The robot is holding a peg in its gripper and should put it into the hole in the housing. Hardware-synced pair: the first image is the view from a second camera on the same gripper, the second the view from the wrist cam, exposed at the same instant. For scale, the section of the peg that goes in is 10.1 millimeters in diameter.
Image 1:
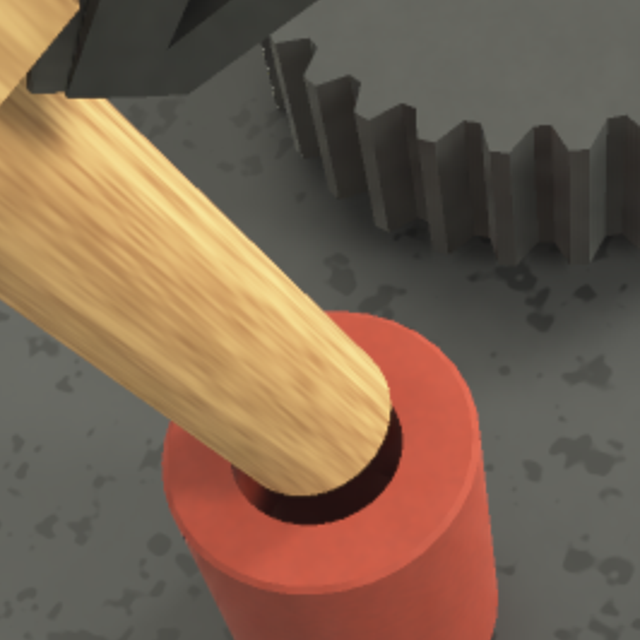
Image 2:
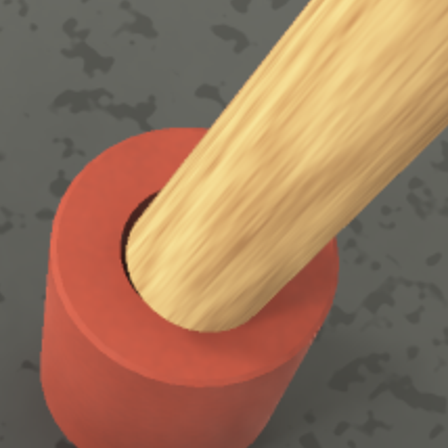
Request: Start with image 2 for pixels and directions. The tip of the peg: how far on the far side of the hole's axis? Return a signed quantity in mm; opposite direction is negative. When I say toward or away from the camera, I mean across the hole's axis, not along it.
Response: -1.4

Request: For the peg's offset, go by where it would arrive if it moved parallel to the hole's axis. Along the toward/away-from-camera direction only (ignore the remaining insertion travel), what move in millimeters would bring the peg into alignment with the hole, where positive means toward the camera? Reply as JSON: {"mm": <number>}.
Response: {"mm": -1.4}

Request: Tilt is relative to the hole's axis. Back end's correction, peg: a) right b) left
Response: b

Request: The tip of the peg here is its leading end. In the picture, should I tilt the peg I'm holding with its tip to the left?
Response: No

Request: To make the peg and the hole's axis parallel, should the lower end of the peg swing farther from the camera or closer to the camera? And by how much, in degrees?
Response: Farther, 8 degrees

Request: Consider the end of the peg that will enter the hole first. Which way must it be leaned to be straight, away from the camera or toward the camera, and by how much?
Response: Away from the camera, 8°

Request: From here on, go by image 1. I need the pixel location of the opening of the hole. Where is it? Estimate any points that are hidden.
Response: (315, 447)

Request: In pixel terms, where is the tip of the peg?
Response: (310, 417)

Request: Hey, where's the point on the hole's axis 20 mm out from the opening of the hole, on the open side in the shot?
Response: (269, 294)

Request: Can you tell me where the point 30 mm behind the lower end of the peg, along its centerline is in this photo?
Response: (104, 246)

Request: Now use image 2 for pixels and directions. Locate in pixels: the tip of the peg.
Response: (200, 264)

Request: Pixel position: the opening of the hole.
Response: (200, 252)

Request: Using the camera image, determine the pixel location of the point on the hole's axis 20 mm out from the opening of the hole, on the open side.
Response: (236, 136)

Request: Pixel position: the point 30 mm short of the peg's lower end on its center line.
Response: (386, 57)

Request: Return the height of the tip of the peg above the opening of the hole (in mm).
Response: 1.4 mm

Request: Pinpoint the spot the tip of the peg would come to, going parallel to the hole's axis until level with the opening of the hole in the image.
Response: (198, 271)

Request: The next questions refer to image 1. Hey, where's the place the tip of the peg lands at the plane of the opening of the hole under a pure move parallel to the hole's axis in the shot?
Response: (312, 427)
